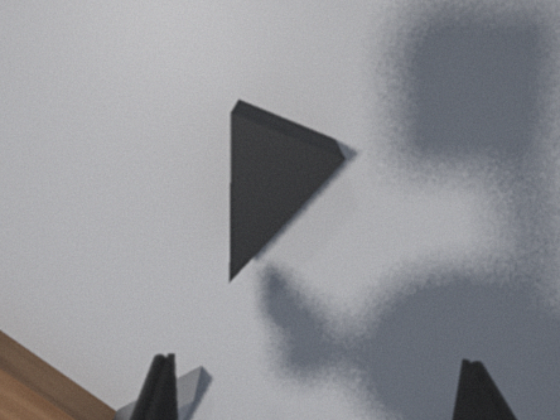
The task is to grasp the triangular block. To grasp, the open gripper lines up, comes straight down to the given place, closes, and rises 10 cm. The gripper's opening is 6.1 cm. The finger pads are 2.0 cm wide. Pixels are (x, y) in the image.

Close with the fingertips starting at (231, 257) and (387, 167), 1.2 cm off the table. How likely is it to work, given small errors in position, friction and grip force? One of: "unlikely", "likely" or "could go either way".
could go either way
